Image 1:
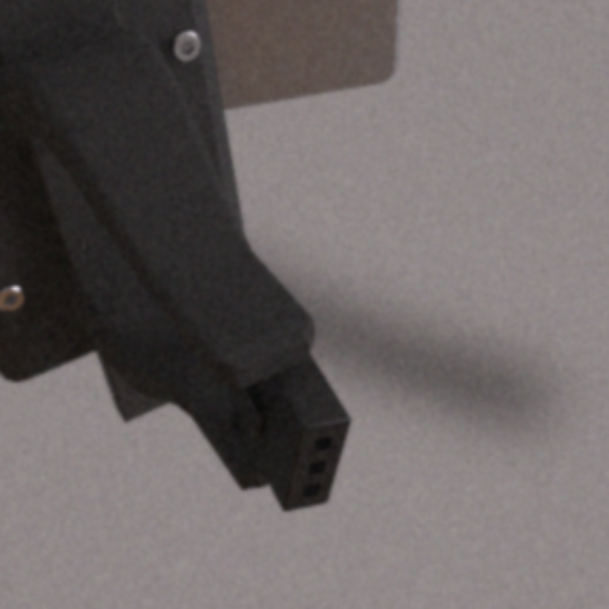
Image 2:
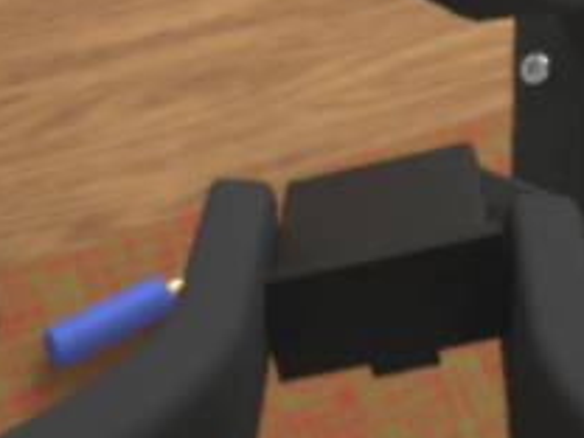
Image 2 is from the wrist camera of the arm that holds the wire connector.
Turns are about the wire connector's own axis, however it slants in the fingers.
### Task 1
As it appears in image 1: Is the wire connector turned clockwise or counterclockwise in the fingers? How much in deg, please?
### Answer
16.0 degrees clockwise
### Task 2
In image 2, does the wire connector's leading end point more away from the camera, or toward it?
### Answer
away
